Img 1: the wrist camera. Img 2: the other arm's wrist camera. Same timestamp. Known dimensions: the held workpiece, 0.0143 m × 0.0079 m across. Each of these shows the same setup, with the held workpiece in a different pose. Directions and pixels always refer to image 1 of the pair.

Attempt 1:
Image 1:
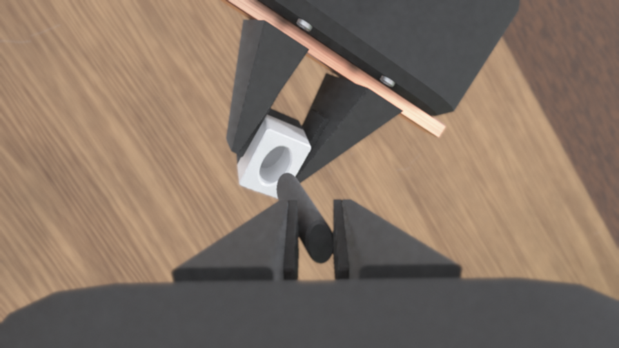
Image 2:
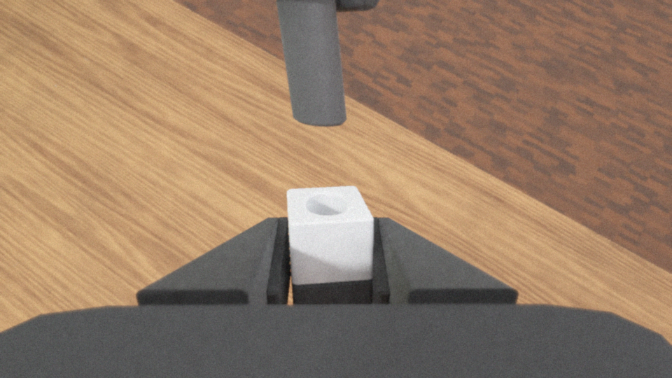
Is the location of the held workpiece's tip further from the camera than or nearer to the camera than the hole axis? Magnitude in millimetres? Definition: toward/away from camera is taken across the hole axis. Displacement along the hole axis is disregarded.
0.6 mm nearer
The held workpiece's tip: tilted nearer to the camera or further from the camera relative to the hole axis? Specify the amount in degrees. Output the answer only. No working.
1.2° further
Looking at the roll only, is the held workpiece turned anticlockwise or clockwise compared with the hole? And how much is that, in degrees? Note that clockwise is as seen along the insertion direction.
38.0° anticlockwise
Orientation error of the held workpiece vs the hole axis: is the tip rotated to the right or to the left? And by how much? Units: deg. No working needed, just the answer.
8.5° left
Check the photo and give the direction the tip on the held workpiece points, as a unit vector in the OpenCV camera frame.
[-0.32, -0.43, 0.84]

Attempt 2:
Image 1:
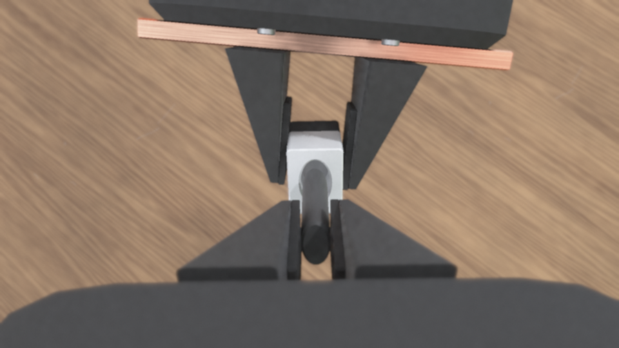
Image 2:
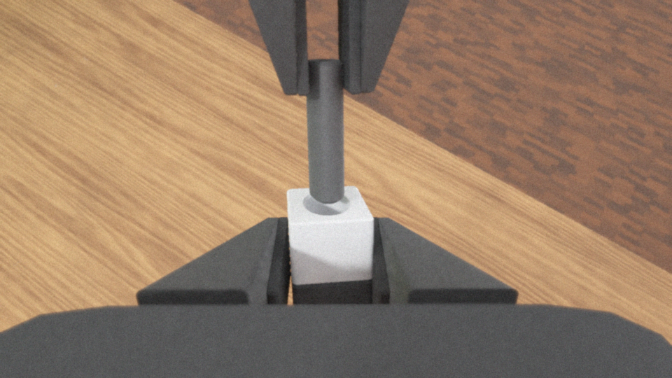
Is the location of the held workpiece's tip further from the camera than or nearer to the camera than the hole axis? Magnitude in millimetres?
0.7 mm further
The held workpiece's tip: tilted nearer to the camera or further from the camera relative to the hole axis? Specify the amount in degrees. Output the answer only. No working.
0.2° further
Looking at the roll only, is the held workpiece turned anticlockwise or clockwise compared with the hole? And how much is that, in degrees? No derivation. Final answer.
0.0°
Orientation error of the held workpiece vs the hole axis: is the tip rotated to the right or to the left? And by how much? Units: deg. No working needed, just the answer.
0.0°
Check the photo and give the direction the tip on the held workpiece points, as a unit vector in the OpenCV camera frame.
[0.00, -0.48, 0.88]

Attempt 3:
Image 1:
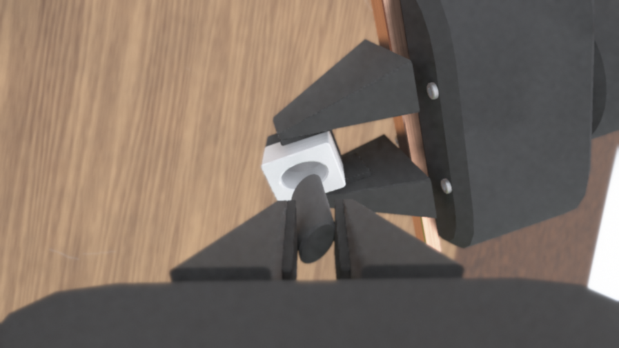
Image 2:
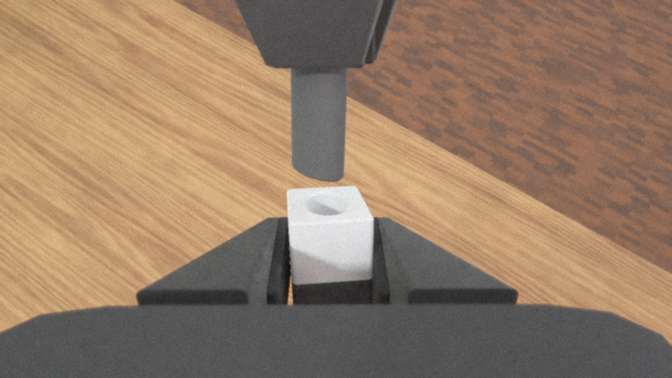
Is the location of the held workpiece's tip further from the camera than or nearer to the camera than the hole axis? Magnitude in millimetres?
1.7 mm further
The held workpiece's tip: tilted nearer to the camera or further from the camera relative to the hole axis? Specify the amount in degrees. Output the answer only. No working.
4.2° further
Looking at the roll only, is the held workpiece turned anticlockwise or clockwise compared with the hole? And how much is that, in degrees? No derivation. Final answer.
39.9° anticlockwise
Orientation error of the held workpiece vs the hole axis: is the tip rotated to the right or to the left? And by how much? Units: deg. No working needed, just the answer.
6.2° left
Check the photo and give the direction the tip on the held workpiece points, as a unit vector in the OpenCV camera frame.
[-0.11, -0.42, 0.90]

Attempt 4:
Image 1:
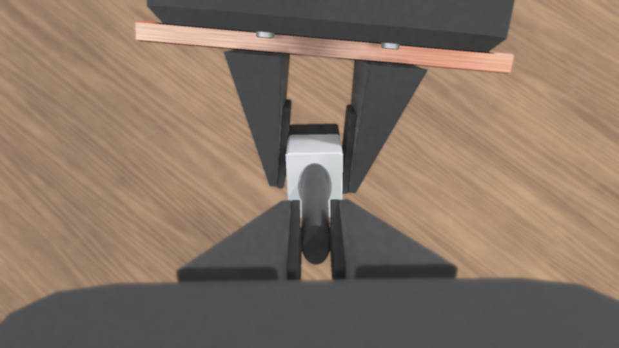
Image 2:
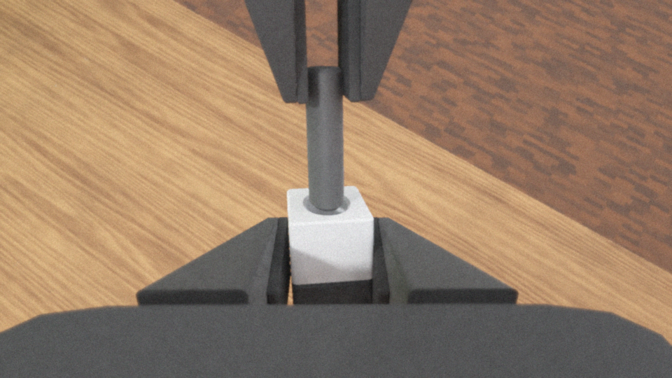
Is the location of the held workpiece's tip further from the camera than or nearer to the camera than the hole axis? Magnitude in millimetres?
0.0 mm
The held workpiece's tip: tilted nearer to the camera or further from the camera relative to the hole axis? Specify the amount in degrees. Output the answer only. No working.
0.0°
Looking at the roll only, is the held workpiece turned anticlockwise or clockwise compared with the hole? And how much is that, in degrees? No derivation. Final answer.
0.0°
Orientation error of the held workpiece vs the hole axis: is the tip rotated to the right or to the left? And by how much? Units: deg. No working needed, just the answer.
0.0°
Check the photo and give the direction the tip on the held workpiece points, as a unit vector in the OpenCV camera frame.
[0.00, -0.48, 0.88]
